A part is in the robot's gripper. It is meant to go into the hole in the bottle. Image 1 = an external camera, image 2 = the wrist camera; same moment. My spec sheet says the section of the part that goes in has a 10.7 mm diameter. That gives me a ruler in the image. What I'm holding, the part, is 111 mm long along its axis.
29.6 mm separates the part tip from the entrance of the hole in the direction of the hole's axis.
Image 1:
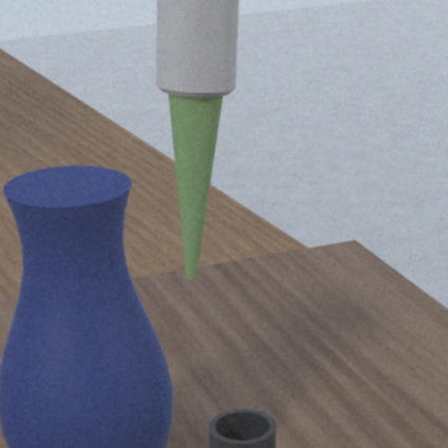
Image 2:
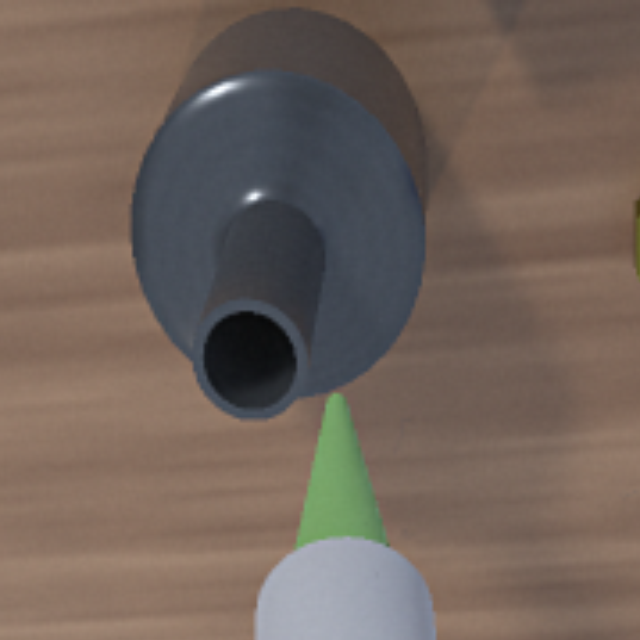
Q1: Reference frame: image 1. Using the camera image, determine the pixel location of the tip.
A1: (191, 277)
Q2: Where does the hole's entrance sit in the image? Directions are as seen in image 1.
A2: (242, 425)
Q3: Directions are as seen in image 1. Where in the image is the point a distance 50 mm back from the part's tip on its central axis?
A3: (197, 25)
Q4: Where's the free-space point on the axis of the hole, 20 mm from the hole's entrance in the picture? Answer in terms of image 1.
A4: (240, 340)
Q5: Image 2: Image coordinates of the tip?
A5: (336, 403)
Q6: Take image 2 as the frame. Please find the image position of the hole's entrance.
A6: (249, 361)
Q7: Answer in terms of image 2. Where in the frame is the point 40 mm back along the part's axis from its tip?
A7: (345, 627)
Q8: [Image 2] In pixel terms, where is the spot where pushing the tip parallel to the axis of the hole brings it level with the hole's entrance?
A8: (349, 303)
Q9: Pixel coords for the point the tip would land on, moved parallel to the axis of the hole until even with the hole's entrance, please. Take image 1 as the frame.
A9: (196, 403)
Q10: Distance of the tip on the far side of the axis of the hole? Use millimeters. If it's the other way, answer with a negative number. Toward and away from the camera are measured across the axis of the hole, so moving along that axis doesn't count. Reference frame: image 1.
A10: 10.0
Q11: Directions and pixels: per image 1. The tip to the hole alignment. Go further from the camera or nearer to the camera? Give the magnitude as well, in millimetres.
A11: Nearer, 10.0 mm
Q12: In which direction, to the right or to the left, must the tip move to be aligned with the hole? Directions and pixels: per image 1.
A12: Right
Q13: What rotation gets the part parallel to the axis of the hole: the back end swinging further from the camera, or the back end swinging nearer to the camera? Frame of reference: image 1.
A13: Nearer
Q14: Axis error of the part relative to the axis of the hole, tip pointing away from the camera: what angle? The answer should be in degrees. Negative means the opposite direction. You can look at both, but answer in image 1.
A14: -5
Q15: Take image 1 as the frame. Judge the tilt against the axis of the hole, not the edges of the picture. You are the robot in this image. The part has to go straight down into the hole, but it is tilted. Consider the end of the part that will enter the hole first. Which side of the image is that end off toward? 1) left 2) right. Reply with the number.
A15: 1
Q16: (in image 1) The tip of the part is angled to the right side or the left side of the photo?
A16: It is angled to the left side.
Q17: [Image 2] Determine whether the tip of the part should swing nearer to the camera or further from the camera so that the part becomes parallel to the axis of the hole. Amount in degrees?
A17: Further, 3°
